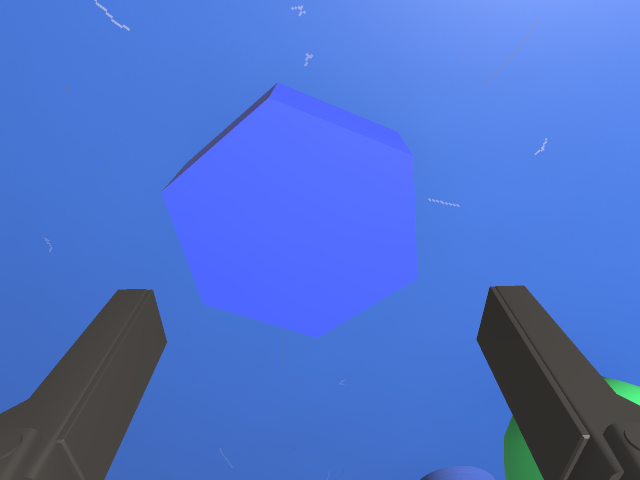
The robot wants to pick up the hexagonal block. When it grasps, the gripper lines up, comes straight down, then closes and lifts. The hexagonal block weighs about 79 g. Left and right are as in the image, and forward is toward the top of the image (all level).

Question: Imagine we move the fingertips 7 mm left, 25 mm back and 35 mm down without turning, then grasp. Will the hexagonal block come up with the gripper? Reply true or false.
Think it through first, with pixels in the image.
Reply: Open fingertips: [188, 305] and [415, 303]
Their height above the table: 5 mm
Way in: clear.
The fingers overlap it by 18 mm from their tips.
They meet a corner or a slope.
That's too steep for friction to hold.
Answer: false

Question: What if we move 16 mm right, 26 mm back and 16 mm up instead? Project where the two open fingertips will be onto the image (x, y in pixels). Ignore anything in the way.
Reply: [220, 436] and [545, 433]
